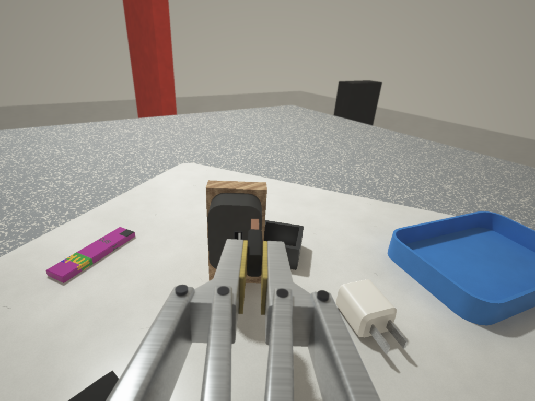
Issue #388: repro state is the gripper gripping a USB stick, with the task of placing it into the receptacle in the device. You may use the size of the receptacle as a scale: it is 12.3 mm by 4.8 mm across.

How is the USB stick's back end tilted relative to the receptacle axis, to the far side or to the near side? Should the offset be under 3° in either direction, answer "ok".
ok

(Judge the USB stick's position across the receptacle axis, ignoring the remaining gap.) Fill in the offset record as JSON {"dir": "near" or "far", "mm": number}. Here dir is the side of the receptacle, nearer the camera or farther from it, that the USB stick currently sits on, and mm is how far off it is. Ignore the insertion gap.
{"dir": "near", "mm": 17.3}

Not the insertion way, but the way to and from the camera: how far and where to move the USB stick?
17.3 mm farther from the camera

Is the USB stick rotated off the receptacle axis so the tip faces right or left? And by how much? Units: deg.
0.0°
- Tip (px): (254, 227)
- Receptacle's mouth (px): (238, 240)
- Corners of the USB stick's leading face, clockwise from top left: (251, 218), (258, 218), (257, 236), (250, 235)
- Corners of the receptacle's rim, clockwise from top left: (234, 231), (241, 232), (241, 248), (234, 247)
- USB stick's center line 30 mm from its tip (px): (254, 261)
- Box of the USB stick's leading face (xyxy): [250, 218, 258, 236]
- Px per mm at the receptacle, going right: 1.6
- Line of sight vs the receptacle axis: 34.6°
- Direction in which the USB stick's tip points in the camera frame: [-0.04, -0.48, 0.88]
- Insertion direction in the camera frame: [-0.04, -0.46, 0.89]
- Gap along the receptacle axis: 11.9 mm
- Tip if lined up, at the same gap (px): (237, 251)
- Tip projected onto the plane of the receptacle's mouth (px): (254, 217)
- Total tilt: 1.3°
